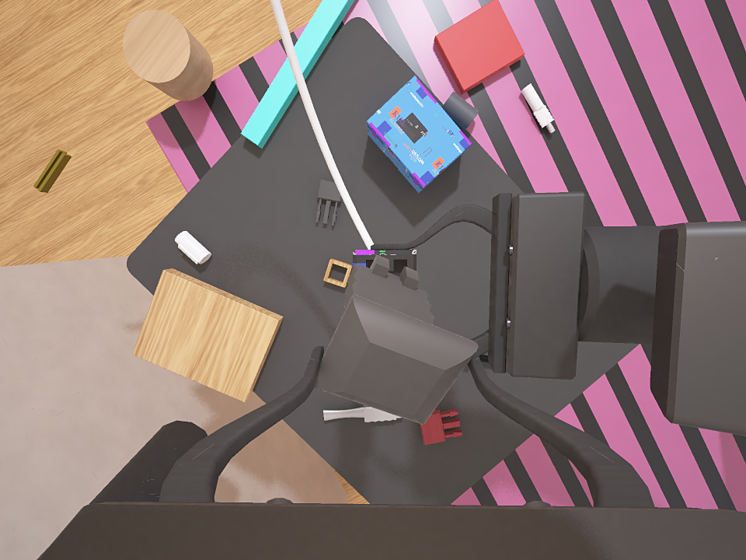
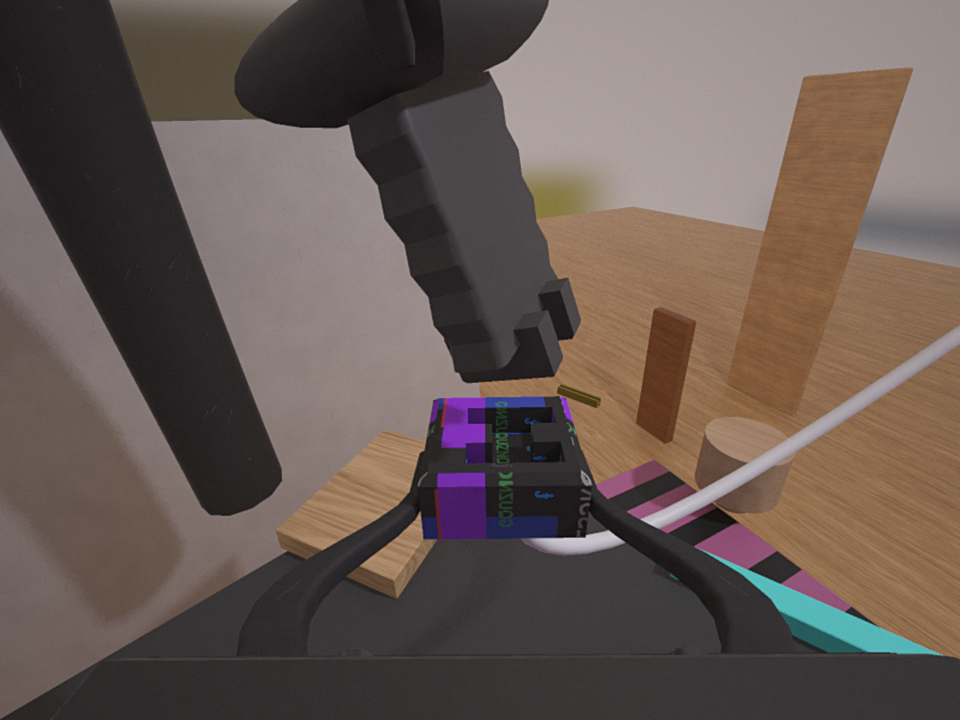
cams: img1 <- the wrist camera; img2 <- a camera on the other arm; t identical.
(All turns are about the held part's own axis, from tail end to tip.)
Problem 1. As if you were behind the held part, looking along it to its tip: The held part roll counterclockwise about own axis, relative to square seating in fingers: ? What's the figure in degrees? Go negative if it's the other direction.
-25
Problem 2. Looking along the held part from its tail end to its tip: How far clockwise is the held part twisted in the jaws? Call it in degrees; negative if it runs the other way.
25
